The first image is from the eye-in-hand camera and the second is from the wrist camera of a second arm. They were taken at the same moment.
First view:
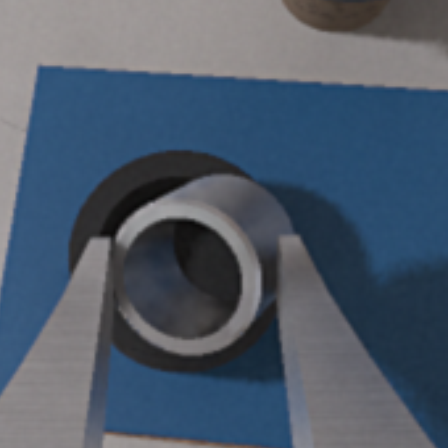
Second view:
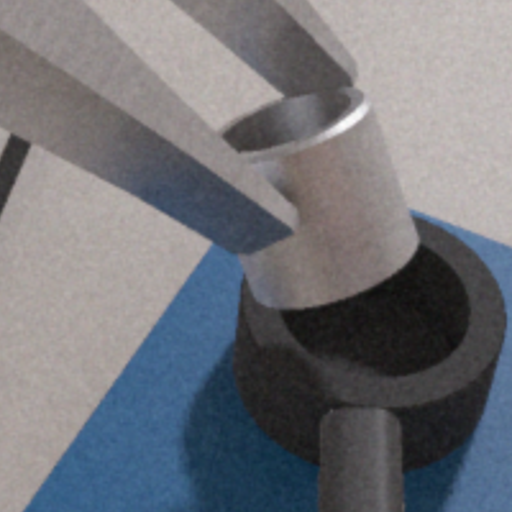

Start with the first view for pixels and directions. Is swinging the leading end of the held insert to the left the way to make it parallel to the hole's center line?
Yes
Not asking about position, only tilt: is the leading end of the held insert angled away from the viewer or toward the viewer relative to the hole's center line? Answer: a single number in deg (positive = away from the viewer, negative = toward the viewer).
+26
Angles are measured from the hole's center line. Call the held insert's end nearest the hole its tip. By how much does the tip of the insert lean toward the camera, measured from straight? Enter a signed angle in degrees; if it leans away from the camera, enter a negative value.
-26°
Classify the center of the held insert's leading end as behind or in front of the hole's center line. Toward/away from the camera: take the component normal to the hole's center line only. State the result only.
In front
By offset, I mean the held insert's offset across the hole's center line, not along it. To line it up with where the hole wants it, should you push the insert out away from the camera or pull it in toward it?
Push out
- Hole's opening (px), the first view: (174,250)
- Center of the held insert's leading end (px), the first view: (225,246)
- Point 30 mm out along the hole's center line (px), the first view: (149,187)
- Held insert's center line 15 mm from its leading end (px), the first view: (194,269)
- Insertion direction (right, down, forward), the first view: [0.09, 0.26, 0.96]
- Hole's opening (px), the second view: (374,300)
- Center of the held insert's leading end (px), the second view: (335,263)
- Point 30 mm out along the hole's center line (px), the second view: (403,142)
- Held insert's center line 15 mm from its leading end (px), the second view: (297,159)
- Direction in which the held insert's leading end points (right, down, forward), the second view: [0.31, 0.91, 0.29]
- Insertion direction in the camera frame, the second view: [-0.11, 0.75, 0.65]
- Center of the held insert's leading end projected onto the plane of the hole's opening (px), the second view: (322,342)
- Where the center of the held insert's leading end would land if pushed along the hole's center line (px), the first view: (232,273)
